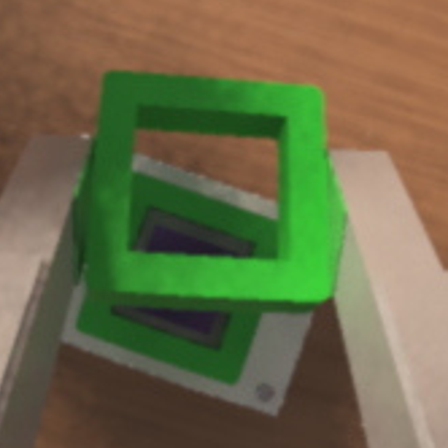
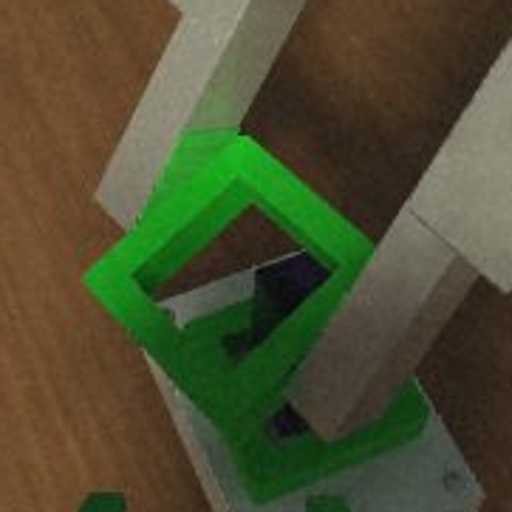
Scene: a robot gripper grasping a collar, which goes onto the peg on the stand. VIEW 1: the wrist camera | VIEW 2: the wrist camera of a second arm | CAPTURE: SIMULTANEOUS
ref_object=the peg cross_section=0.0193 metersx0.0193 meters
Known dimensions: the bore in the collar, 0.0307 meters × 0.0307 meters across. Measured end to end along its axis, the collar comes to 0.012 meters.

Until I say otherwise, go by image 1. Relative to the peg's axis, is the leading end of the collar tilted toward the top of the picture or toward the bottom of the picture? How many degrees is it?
down, 15°
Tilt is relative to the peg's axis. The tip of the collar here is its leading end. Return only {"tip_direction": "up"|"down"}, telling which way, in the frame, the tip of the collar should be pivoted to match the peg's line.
{"tip_direction": "up"}
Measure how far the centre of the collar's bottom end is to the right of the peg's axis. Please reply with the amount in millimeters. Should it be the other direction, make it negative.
4.6
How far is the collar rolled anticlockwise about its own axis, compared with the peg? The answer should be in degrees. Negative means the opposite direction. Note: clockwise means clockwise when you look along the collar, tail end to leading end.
17
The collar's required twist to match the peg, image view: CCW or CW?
CW
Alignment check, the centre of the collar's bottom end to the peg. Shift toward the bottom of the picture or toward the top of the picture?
down
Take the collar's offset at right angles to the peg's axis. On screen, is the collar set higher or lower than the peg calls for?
higher
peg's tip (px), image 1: x=182, y=279
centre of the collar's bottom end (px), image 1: x=204, y=201
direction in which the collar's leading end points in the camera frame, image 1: [-0.13, 0.45, 0.89]
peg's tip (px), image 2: x=314, y=290
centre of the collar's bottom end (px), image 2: x=246, y=294
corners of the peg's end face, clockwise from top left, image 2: x=255, y=270, x=333, y=241, x=374, y=310, x=293, y=342
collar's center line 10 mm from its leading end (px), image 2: x=235, y=274
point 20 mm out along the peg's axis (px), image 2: x=321, y=238
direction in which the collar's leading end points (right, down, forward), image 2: [0.23, 0.52, 0.82]
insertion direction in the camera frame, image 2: [-0.02, 0.63, 0.77]
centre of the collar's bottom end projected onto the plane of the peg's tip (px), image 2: x=245, y=320
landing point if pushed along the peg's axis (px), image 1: x=203, y=206
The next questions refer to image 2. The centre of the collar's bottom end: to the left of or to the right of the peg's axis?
left
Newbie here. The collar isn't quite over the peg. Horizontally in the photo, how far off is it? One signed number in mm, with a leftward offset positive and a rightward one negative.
+14.1 mm
